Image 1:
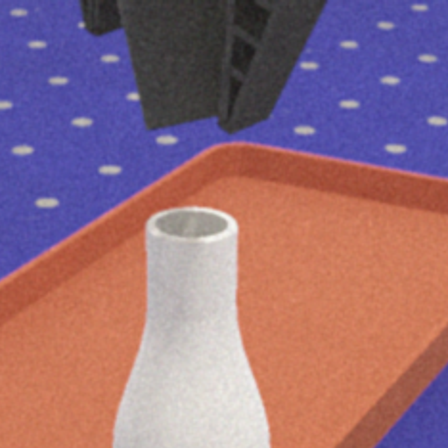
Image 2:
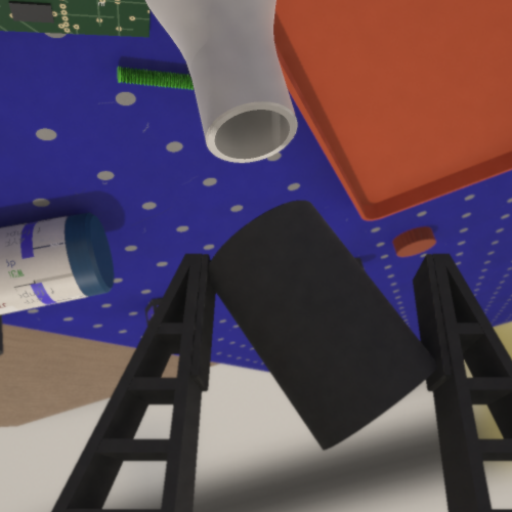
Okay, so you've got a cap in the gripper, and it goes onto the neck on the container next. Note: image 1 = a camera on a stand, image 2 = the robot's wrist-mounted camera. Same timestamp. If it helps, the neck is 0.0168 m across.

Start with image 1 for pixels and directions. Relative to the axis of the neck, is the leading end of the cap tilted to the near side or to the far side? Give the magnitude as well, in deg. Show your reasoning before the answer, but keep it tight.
If it were straight, the cap would be seen about 72° from end-on
It's seen about 89° from end-on
Its tail end leans 89 - 72 = 17° to the far side, so its leading end points to the near side
Answer: 17° to the near side
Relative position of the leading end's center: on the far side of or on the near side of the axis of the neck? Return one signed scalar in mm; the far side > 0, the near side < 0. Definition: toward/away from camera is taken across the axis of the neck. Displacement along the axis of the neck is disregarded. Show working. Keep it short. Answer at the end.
Image 1: leading end at (204, 118), neck at (191, 223)
Image 2: leading end at (260, 242), neck at (252, 136)
Let g be the gap along the axis, d the offset away from image 1's camera, and s the offset to the right in image 1
s ≈ 2.2 mm
In image 1 it looks 18.3 mm out along the axis: 0.93 g + 0.37 d = 18.3
In image 2 it looks -3.2 mm across the axis (right is positive): 0.68 d - 0.73 s = -3.2
Solving: g = 20.6 mm, d = -2.3 mm
Answer: -2.3
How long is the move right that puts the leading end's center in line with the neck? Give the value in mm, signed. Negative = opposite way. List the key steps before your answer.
Leading end at (204, 118), neck at (191, 223)
Gap along the axis ≈ 20.6 mm
Pushed straight on, it lands at (203, 228)
Its miss has a component of 11.8 px right
Scale that way ≈ 5.43 px/mm
Offset = 11.8 / 5.43 = 2.2 mm
Answer: -2.2
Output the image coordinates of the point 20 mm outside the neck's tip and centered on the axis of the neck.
(192, 117)
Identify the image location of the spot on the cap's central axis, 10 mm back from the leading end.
(192, 61)
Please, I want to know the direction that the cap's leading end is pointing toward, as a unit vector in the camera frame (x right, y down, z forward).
[0.20, 0.94, 0.26]
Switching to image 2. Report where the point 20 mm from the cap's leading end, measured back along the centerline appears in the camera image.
(333, 342)
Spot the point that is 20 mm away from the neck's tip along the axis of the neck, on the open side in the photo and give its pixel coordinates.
(278, 235)
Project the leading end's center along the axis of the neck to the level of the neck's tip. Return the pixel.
(235, 139)
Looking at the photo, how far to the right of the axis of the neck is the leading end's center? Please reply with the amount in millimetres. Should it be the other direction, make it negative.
-3.2
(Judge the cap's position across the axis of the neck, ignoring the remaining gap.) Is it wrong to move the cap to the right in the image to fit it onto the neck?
No
